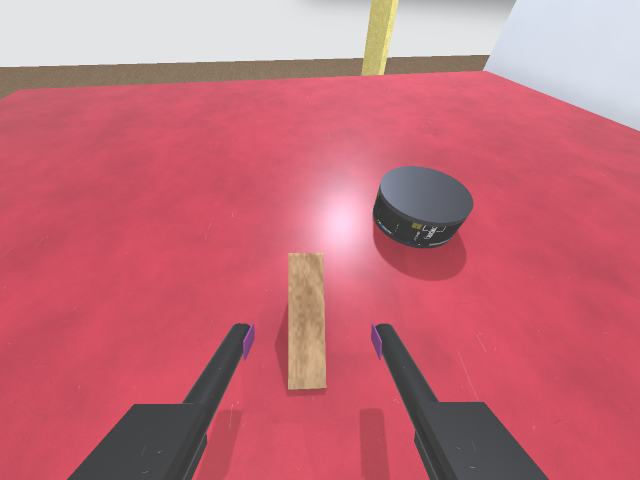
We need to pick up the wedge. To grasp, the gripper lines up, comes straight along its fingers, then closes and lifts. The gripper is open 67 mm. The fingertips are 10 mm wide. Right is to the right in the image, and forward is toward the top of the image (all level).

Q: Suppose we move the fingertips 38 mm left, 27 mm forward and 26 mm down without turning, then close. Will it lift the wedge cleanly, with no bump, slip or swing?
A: No.

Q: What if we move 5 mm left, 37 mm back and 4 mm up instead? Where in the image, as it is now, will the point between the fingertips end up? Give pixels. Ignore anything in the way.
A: [300, 411]

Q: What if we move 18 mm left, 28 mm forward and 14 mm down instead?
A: [288, 295]

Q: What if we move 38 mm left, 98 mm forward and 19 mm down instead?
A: [274, 227]

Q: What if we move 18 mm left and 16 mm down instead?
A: [284, 339]

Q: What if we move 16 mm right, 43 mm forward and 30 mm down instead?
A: [334, 288]

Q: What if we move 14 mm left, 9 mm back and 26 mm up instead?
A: [282, 332]
